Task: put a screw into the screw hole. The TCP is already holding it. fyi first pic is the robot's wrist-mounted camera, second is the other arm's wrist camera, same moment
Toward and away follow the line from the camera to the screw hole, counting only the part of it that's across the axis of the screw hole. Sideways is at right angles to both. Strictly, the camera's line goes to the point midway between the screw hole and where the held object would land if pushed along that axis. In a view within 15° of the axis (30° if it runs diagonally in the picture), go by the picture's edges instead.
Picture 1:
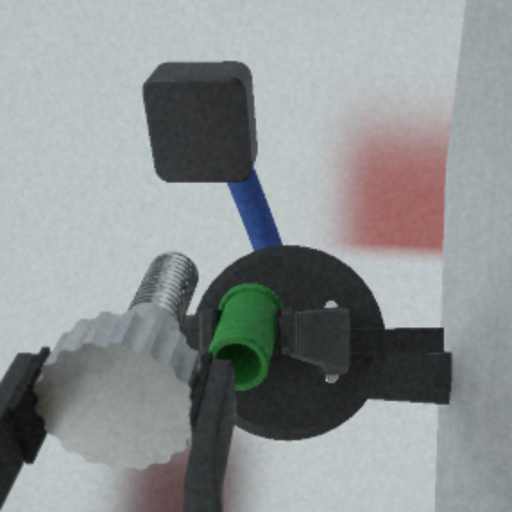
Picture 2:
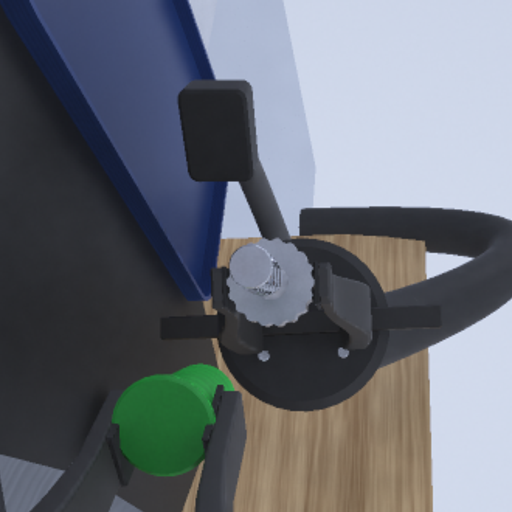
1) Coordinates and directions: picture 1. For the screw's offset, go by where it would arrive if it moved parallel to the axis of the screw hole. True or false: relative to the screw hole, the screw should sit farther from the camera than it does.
True
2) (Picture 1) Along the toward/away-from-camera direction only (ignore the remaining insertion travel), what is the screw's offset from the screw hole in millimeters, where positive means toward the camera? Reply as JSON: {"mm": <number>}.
{"mm": 21.0}
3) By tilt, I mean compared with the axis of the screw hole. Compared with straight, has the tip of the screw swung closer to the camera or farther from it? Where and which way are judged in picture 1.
closer
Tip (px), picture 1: (174, 272)
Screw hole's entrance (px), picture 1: (237, 364)
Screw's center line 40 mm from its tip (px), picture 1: (121, 398)
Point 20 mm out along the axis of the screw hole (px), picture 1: (223, 413)
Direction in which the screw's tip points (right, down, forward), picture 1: [0.01, -0.53, 0.85]
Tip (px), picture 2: (250, 266)
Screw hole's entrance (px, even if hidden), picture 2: (201, 397)
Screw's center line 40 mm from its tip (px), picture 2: (273, 284)
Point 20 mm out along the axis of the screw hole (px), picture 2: (222, 382)
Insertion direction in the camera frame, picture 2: [0.00, 0.13, -0.99]
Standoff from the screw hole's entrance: 11.5 mm
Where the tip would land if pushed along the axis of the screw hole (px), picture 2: (241, 265)
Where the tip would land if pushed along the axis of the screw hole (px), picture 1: (186, 252)
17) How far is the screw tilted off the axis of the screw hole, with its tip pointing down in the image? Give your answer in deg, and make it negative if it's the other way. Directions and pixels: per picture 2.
-6
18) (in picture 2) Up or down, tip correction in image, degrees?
Down 6°
